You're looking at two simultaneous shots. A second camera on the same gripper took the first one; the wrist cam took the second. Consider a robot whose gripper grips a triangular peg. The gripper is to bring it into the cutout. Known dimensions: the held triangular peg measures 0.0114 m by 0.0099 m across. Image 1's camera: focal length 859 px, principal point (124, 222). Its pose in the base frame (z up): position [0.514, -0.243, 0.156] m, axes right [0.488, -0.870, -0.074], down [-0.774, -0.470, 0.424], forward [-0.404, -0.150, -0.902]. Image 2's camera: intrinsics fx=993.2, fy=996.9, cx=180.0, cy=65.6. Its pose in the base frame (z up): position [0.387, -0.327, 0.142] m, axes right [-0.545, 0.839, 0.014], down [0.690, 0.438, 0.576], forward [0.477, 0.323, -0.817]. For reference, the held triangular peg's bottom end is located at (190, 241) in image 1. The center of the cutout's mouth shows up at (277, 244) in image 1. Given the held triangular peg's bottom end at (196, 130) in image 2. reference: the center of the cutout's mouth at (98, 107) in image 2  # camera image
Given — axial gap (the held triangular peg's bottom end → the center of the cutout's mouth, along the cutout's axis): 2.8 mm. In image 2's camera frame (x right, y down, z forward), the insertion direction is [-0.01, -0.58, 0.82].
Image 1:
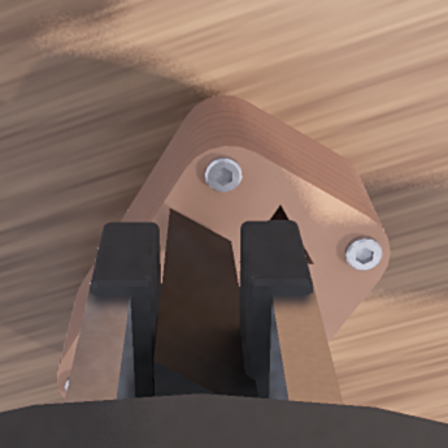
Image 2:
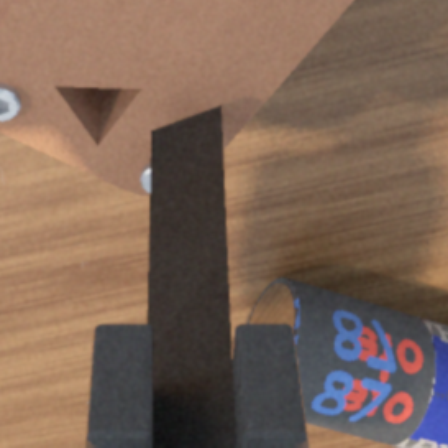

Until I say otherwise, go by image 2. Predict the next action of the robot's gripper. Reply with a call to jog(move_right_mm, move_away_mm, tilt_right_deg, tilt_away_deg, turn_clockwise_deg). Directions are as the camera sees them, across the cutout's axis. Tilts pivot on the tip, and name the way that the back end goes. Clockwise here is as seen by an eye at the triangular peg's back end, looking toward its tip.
jog(-14.4, -1.7, 0, -11, 32)
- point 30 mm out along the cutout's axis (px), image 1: (297, 344)
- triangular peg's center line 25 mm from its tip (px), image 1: (190, 290)
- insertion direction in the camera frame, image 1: [0.07, -0.42, 0.90]
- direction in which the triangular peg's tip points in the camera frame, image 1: [0.08, -0.24, 0.97]
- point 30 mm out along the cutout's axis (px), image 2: (84, 260)
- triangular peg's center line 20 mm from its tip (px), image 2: (199, 249)
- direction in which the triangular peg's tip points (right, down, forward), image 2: [0.00, -0.72, 0.69]
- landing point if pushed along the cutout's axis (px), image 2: (196, 119)
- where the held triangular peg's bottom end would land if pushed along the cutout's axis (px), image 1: (190, 234)
